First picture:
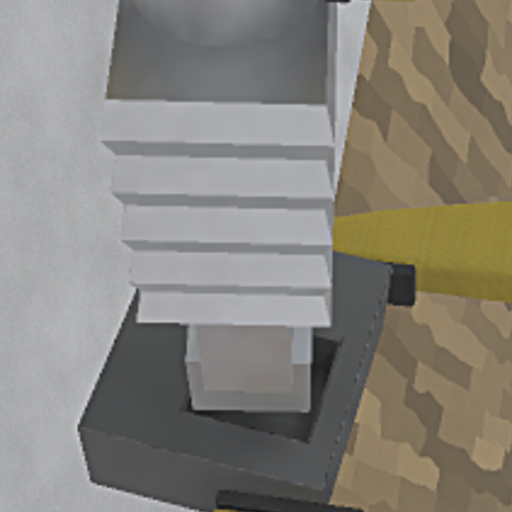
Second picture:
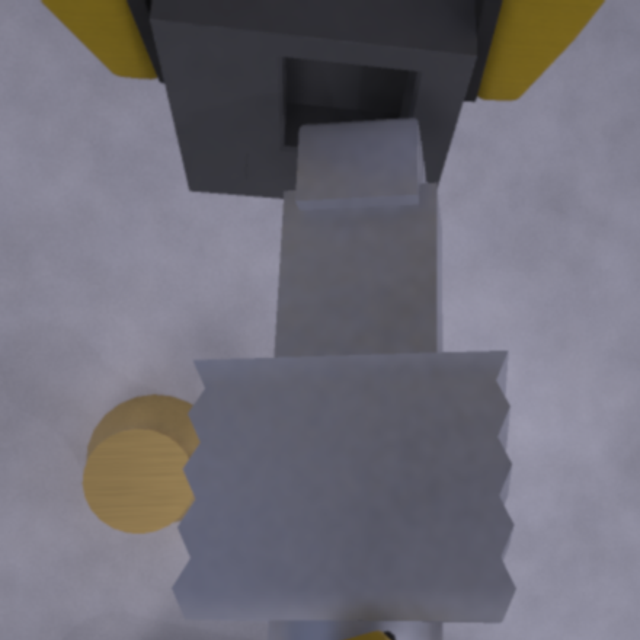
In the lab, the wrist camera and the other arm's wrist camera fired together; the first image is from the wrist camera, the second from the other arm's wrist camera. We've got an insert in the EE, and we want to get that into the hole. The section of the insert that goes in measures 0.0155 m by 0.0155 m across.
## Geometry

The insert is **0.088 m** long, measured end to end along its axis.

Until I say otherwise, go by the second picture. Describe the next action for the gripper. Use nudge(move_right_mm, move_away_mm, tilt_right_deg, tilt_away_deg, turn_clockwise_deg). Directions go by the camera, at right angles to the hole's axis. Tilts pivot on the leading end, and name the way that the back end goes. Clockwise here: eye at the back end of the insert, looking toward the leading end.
nudge(-3.2, -0.6, 0, -2, 14)

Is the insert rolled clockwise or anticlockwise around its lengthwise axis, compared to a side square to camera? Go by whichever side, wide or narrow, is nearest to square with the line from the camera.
Anticlockwise
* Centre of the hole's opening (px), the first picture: (263, 373)
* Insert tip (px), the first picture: (254, 365)
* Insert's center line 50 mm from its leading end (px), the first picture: (234, 78)
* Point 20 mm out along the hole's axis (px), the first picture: (264, 285)
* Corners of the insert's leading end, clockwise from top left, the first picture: (203, 320), (309, 322), (307, 412), (196, 409)
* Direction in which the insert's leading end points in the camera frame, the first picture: [-0.03, 0.46, 0.88]
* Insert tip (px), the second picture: (367, 155)
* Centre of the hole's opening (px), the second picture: (346, 114)
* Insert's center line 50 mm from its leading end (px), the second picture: (358, 512)
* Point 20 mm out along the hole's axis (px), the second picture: (342, 237)
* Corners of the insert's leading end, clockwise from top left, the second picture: (303, 124), (415, 117), (424, 183), (326, 188)
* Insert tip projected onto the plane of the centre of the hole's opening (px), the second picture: (368, 118)
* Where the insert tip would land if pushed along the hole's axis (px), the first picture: (254, 390)
